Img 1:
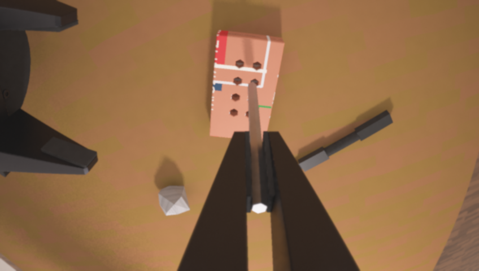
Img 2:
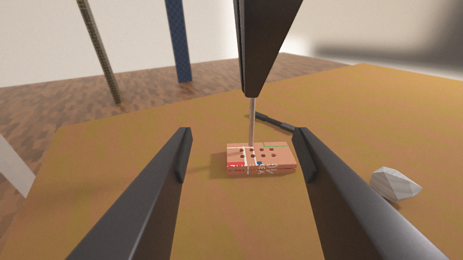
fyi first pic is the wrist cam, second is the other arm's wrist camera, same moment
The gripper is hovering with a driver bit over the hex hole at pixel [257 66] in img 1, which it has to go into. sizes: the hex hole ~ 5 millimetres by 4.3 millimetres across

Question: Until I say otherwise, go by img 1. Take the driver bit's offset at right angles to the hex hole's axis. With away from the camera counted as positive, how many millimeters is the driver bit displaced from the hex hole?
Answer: 8 mm

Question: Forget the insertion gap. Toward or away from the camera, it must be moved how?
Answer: Toward the camera

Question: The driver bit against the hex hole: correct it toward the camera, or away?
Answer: toward the camera

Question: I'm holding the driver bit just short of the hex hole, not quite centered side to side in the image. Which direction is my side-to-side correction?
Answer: Rightward.
